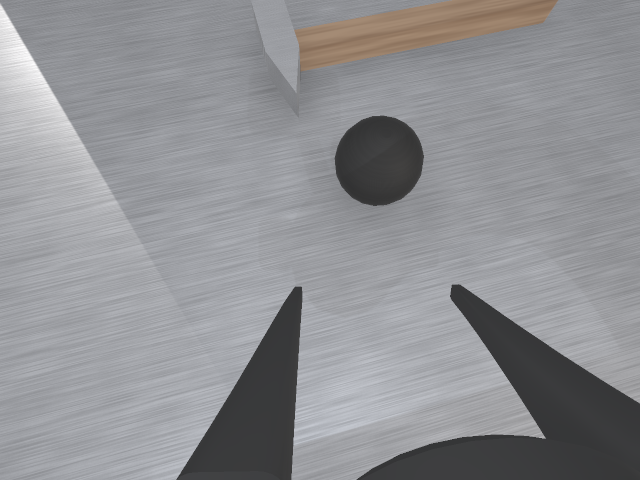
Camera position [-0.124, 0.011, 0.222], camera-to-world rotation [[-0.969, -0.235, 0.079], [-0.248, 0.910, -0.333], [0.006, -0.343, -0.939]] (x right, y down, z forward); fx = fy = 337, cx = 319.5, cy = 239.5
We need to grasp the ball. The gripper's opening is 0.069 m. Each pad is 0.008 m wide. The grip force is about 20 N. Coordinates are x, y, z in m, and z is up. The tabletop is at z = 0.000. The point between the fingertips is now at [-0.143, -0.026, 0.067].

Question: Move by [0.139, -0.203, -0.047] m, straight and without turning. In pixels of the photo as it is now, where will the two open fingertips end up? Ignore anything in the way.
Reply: [207, 26] and [291, 25]

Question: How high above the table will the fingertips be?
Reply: 0.019 m

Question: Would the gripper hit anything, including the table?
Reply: Yes.
